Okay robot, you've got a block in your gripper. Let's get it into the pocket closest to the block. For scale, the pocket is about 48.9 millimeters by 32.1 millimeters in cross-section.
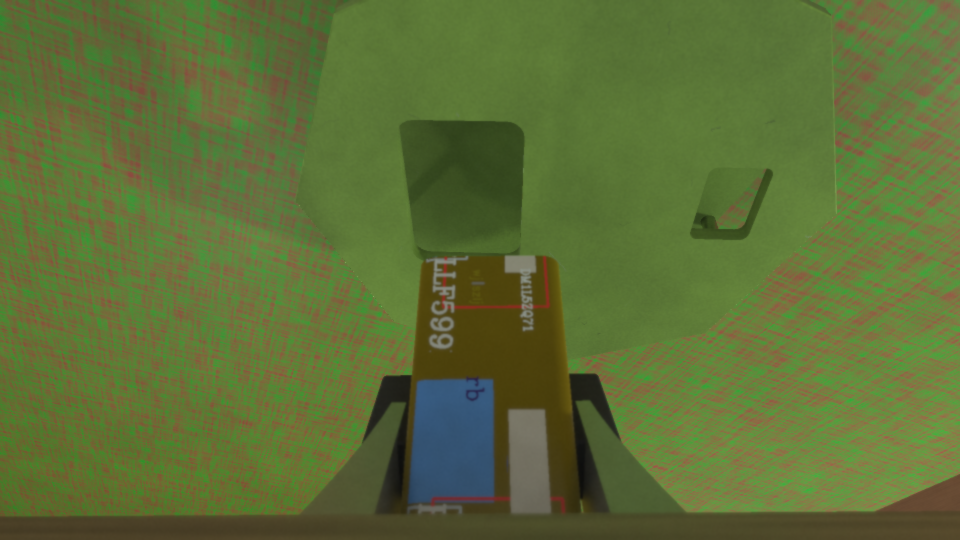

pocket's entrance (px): (463, 199)
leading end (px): (490, 313)
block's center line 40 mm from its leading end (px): (491, 474)
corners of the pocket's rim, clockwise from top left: (394, 119), (525, 121), (519, 264), (413, 261)
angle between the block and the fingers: 33°
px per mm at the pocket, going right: 3.7
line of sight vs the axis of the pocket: 39°
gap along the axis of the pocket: 30.9 mm
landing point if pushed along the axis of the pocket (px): (496, 230)

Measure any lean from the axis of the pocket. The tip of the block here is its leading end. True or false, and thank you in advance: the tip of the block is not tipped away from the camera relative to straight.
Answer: True

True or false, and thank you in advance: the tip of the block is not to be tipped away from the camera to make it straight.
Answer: False

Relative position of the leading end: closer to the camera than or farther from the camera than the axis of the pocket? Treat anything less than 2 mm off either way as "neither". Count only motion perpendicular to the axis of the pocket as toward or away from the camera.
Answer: farther

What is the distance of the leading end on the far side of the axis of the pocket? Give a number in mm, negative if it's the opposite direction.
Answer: 10.1

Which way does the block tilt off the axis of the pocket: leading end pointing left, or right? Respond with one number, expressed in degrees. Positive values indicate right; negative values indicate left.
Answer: -4

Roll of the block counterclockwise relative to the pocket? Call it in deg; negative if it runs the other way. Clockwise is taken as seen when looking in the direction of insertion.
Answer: 0

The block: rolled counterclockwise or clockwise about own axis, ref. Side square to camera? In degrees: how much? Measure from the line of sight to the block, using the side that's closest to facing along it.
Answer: 0°
